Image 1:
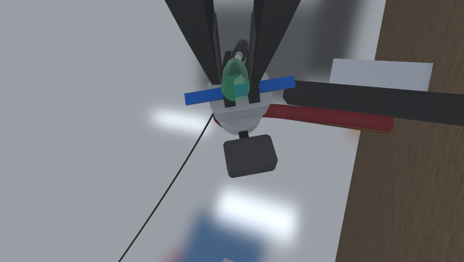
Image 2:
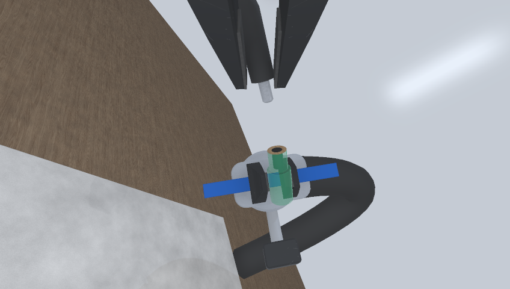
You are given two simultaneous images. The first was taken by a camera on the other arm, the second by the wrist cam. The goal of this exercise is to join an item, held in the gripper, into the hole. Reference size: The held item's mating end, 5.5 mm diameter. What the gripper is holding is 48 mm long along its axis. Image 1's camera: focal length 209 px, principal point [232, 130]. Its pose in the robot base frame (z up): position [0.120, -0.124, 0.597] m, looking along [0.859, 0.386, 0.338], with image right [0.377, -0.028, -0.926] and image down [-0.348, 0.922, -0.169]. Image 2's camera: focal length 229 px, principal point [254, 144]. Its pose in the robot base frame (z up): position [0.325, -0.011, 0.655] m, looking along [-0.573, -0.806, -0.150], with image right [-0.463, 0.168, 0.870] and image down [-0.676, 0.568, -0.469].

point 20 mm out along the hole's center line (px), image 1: [234, 58]
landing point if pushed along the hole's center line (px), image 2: [273, 152]
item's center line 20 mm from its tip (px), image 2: [258, 60]
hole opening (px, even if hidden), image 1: [235, 67]
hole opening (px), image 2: [276, 149]
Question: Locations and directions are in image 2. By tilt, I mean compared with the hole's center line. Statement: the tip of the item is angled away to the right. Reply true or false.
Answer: true
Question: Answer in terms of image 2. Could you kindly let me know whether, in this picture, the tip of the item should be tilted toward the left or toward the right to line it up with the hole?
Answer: The tip should be tilted toward the left.
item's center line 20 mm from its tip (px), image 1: [240, 51]
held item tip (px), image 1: [237, 58]
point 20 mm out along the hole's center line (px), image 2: [273, 115]
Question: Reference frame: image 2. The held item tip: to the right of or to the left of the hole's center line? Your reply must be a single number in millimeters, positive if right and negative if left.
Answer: -1.8
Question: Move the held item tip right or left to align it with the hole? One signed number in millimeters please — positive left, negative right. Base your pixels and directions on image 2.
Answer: -1.8
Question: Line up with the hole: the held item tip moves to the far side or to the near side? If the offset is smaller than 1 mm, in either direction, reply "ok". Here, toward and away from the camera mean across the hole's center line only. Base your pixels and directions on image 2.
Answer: far side
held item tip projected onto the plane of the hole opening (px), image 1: [238, 71]
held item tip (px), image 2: [268, 101]
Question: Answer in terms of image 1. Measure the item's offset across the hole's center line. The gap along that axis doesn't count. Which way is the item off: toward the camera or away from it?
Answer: Away from the camera, 2.8 mm.
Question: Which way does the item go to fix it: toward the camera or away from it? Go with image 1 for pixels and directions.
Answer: Toward the camera, 2.8 mm.
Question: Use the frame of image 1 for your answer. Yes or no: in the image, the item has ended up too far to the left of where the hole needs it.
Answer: No
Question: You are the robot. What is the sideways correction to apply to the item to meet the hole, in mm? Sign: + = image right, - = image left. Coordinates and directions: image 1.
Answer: -2.0 mm
